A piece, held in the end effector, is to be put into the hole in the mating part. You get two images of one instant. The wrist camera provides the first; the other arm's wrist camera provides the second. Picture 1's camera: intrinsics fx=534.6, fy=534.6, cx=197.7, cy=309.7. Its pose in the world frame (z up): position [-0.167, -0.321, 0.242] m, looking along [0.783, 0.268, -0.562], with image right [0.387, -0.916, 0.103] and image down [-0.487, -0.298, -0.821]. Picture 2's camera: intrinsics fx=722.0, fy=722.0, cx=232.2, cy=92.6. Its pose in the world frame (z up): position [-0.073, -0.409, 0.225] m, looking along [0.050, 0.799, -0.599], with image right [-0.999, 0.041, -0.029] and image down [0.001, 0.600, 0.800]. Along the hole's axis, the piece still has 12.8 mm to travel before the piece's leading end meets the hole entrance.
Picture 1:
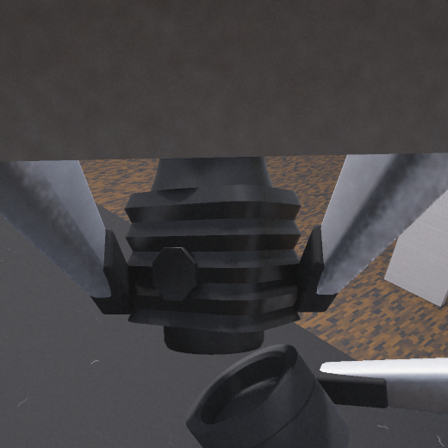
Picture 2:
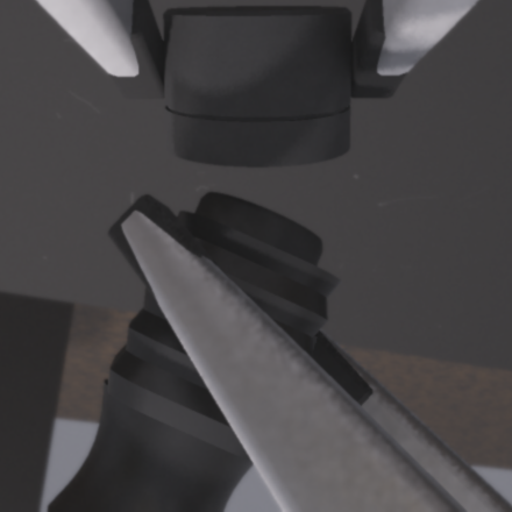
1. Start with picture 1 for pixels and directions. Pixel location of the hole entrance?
(240, 386)
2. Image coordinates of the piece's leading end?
(213, 344)
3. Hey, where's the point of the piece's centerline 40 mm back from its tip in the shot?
(211, 168)
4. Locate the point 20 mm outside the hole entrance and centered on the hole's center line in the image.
(192, 321)
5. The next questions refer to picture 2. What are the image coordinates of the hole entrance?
(257, 145)
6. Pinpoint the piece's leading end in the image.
(263, 218)
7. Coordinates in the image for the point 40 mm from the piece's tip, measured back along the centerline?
(169, 449)
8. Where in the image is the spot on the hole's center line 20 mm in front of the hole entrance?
(258, 253)
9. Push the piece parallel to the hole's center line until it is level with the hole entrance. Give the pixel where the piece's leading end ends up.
(263, 147)
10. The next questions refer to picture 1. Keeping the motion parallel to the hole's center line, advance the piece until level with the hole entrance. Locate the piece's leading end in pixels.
(244, 386)
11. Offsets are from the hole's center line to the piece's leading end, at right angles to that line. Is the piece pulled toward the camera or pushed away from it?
pulled
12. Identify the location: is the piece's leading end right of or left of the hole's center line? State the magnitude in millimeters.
right, 0.8 mm
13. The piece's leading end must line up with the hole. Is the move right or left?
left
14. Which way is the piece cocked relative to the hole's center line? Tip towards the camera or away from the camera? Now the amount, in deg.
towards, 2°
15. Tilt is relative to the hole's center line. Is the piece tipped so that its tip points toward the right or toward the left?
Its tip points toward the left.
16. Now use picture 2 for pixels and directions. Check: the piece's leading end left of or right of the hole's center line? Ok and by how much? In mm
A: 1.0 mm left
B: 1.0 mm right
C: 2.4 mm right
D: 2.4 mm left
B
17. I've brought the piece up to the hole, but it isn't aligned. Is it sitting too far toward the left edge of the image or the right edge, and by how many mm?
The right edge, 1.0 mm
